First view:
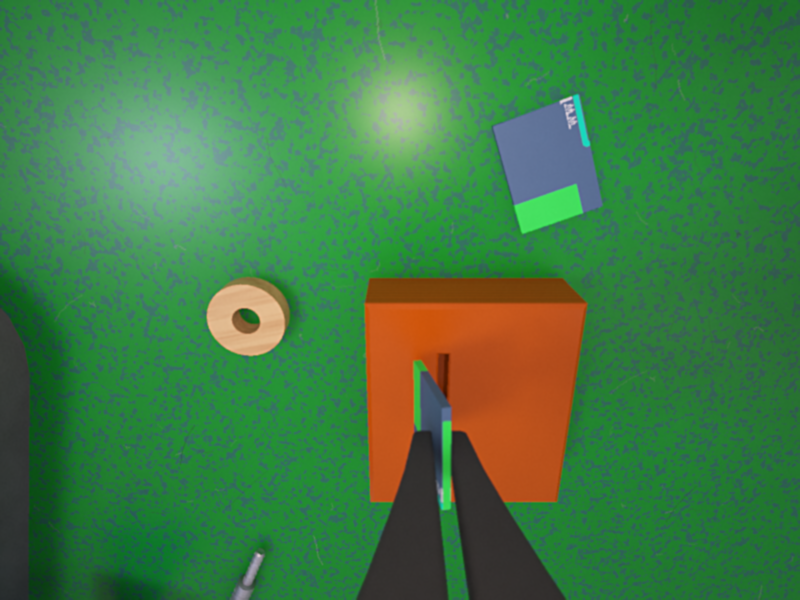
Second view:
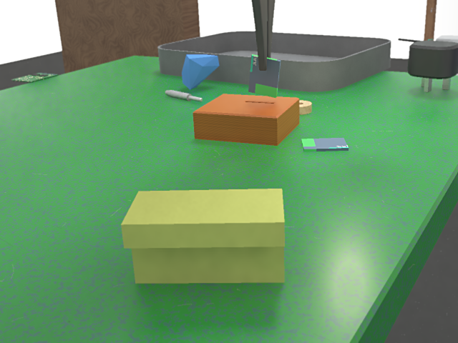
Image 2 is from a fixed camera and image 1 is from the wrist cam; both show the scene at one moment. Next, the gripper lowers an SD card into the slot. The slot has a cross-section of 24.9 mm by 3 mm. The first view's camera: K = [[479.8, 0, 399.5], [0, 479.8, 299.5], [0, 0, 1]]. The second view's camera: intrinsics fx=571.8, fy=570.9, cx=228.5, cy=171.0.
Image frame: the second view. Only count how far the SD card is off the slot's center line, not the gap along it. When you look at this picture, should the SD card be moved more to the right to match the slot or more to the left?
left

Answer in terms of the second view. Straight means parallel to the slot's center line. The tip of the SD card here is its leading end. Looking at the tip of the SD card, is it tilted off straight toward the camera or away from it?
Away

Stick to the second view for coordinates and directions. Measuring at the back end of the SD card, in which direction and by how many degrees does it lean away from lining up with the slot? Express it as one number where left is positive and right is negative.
-6°

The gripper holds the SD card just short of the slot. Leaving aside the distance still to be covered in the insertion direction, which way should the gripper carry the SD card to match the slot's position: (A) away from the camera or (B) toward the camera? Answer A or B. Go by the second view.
B
